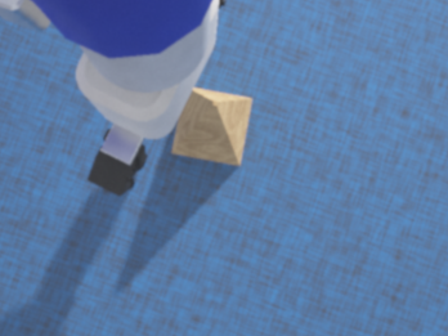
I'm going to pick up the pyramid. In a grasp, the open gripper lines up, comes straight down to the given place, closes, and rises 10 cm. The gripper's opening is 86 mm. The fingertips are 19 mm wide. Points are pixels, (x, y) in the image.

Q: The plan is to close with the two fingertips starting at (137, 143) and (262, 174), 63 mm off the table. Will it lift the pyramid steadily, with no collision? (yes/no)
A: no
